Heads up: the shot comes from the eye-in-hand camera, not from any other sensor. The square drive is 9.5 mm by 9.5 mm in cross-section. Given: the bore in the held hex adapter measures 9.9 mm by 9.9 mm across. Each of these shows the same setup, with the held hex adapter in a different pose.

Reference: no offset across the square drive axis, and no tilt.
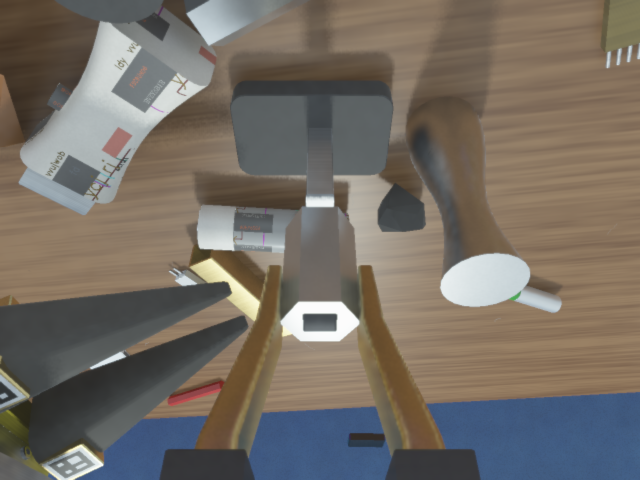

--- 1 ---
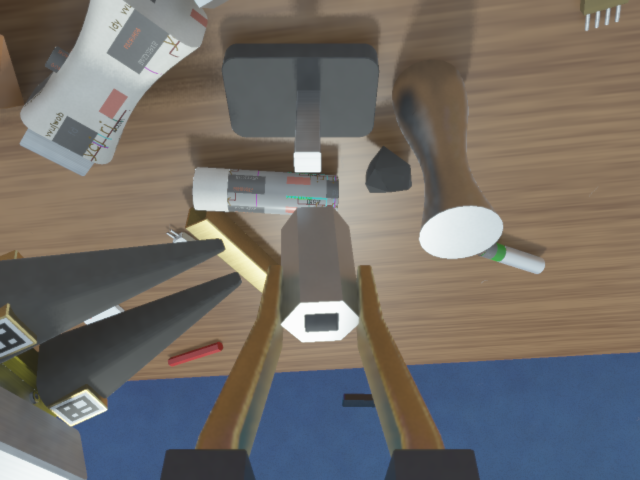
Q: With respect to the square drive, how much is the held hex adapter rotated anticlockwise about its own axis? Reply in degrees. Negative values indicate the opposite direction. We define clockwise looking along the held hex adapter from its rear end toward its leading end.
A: 0.0
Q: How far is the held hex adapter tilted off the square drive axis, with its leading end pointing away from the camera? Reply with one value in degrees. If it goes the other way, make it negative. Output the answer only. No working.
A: 3.0
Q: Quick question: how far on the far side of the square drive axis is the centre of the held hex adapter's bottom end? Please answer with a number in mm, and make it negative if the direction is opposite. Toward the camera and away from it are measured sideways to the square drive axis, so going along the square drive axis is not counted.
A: 2.6
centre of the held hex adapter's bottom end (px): [315, 227]
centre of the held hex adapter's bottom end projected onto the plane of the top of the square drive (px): [315, 167]

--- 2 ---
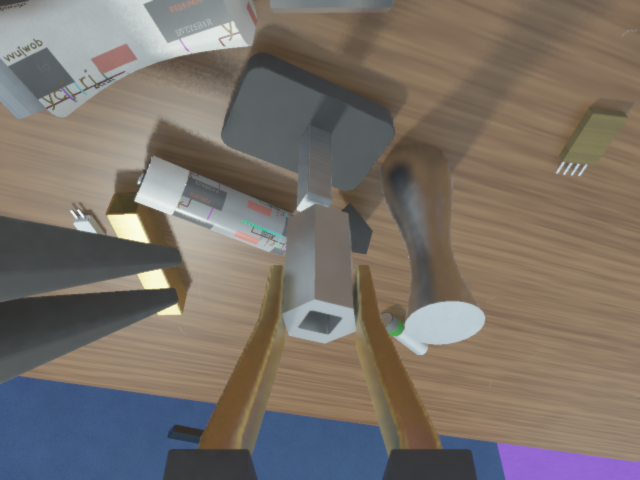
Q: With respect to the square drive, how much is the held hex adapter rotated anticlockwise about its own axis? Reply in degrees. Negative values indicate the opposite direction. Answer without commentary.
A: 3.8
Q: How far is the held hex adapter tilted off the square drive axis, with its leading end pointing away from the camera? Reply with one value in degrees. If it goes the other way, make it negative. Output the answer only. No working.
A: 0.0
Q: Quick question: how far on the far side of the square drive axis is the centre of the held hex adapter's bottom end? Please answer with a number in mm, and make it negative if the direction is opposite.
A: 1.0
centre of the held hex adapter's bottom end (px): [319, 227]
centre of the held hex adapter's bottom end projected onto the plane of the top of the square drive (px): [319, 207]

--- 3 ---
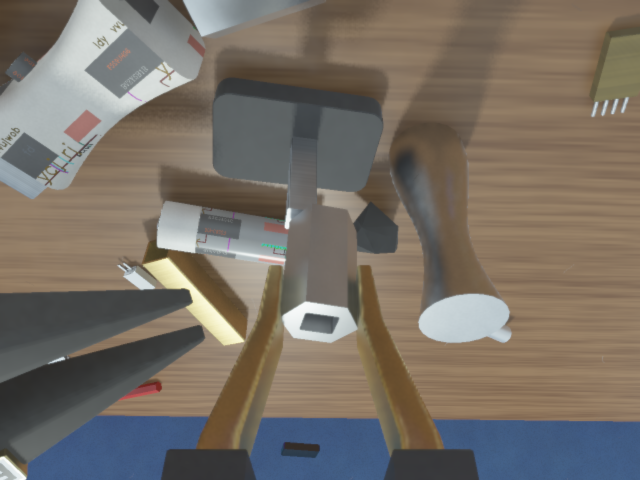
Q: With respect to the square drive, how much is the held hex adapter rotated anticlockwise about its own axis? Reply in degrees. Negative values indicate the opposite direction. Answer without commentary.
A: -2.9
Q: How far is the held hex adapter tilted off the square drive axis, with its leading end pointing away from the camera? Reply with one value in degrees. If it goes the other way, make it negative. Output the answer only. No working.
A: -1.6
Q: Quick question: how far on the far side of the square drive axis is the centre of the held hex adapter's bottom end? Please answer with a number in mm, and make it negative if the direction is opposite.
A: 1.9
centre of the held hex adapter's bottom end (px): [323, 226]
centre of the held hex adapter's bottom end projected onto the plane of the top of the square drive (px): [323, 224]

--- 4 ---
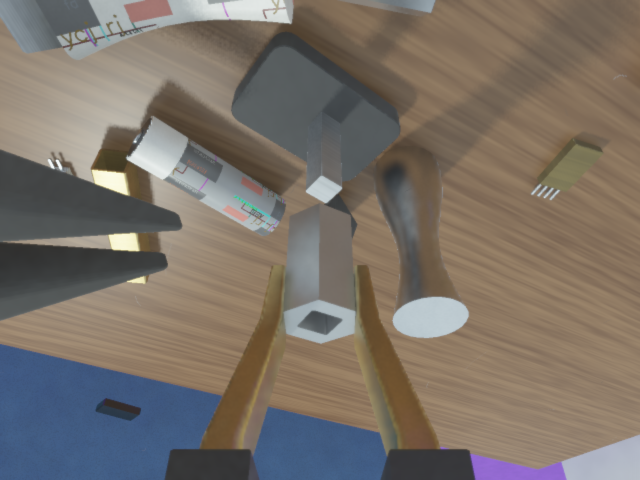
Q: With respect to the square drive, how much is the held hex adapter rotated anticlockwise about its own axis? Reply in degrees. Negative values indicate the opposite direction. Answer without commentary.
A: 9.0
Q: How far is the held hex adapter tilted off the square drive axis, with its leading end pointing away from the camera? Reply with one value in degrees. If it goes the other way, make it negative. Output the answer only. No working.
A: 0.0
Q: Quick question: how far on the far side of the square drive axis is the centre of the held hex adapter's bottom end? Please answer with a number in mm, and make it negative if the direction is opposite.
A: 1.6
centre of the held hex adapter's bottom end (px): [320, 227]
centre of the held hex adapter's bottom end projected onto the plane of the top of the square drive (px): [320, 193]

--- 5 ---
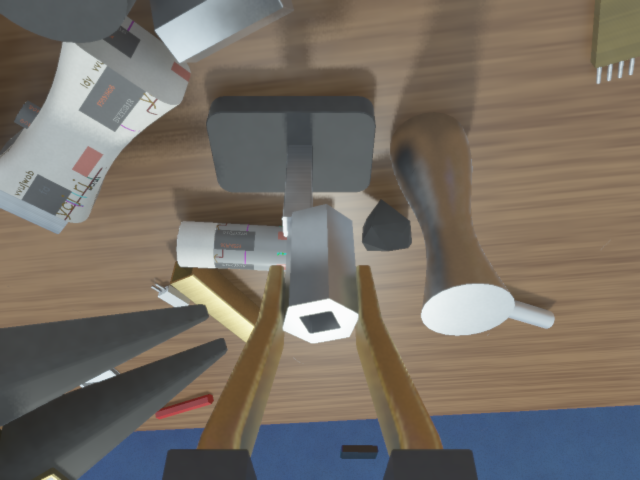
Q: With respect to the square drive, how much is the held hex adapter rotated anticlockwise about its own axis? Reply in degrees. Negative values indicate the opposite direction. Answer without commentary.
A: 18.2
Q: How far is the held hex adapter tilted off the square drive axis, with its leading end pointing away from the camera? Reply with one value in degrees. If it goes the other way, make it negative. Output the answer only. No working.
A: 0.3
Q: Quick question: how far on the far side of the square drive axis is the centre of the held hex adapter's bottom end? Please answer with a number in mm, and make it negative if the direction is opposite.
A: -0.4
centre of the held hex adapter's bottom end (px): [319, 227]
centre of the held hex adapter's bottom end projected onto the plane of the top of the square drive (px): [319, 226]

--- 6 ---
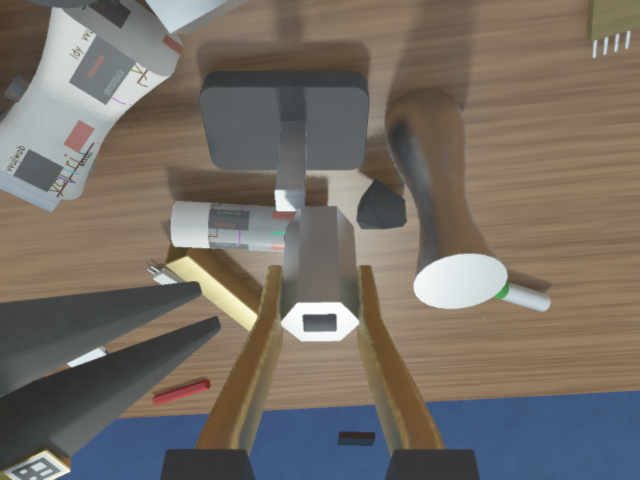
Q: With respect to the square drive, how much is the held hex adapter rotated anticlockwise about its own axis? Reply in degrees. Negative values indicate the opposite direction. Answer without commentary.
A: 1.8
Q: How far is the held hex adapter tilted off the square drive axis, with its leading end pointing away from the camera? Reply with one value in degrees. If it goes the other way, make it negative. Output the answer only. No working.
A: 0.0
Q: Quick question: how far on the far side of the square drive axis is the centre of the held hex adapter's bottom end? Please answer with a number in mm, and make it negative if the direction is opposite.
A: 5.5
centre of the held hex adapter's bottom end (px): [319, 226]
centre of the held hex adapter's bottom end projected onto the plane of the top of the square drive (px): [319, 213]

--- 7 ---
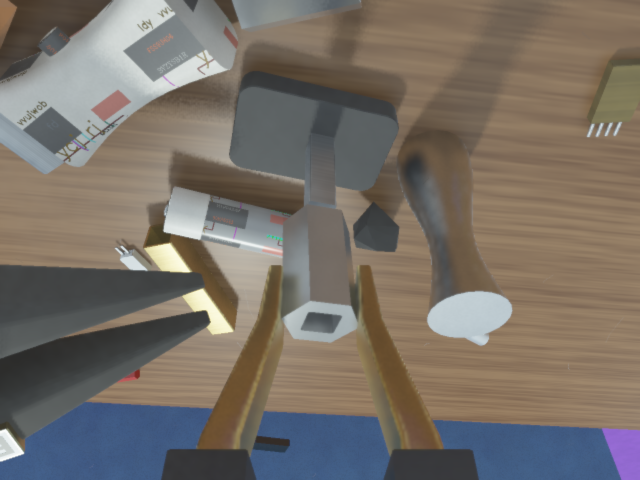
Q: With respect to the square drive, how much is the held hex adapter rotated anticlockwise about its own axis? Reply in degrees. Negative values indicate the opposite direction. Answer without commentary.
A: -0.5
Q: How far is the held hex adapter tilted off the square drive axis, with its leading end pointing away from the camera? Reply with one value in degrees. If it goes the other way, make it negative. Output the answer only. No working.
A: -0.5
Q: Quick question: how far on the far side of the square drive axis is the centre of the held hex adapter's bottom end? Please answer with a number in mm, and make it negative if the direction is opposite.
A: -0.8
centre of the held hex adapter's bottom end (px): [316, 227]
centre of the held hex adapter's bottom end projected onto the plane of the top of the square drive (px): [316, 211]
